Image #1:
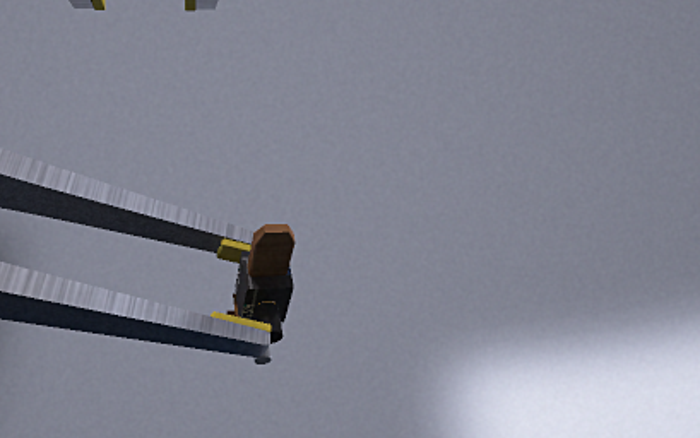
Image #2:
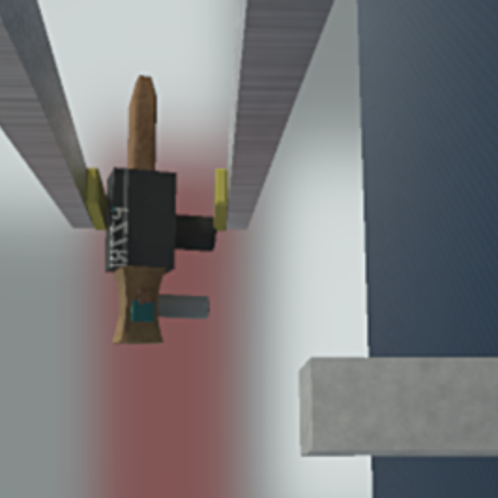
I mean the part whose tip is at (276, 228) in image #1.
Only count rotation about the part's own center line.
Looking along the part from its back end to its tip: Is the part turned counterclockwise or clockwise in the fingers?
Clockwise
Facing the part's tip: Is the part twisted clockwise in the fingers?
No
